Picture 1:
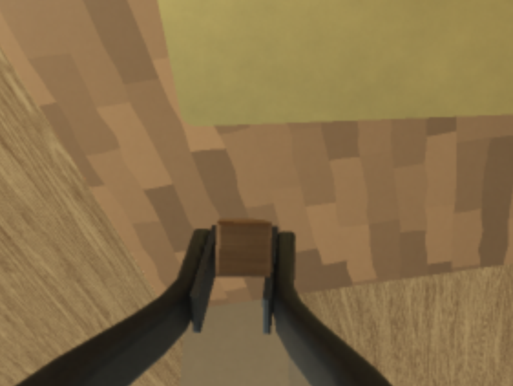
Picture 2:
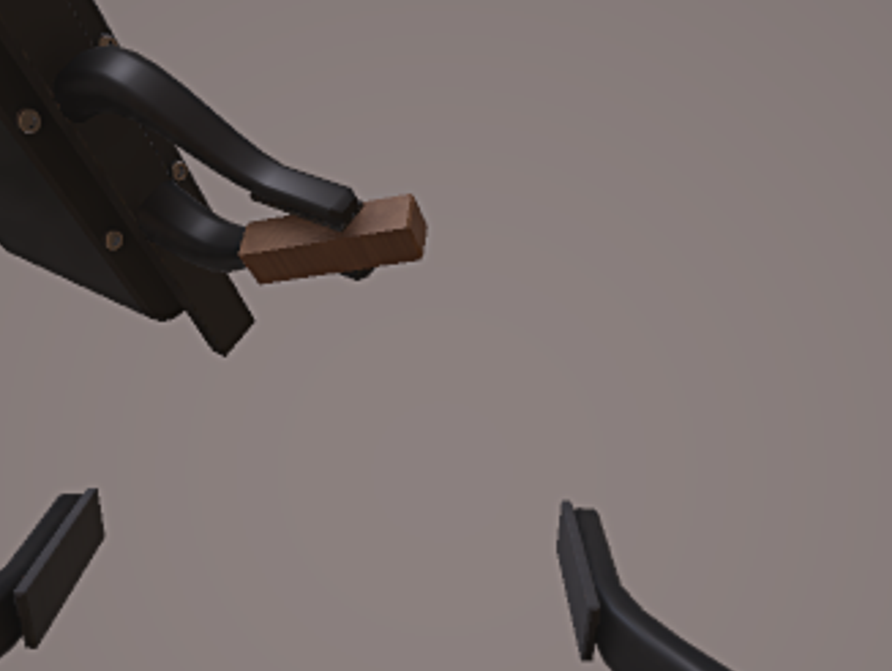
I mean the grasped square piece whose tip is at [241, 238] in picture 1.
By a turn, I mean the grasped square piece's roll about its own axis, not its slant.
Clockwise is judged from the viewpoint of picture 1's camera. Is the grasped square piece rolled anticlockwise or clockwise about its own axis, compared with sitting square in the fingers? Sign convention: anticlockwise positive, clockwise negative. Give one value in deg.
0
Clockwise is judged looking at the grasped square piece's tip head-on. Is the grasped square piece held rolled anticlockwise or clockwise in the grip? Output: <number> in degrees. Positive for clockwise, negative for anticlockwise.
0
